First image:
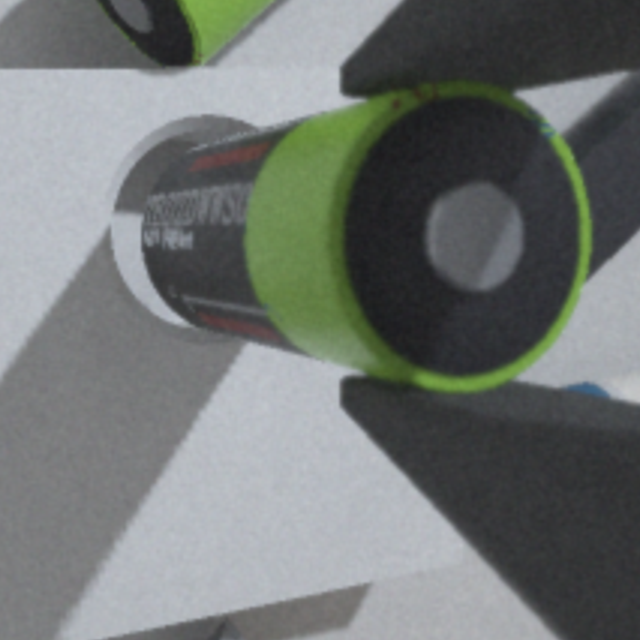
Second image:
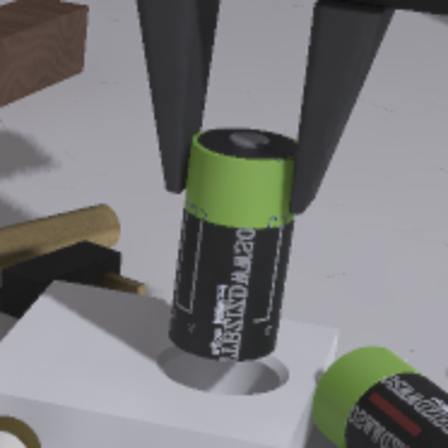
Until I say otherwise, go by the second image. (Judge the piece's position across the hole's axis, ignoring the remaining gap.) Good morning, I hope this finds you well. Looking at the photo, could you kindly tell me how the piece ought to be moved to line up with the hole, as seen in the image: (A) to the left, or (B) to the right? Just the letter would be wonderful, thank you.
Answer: B
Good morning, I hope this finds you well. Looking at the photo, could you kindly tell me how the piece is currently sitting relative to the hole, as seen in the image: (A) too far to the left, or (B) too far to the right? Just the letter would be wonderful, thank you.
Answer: A
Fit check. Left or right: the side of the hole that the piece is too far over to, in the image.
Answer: Left
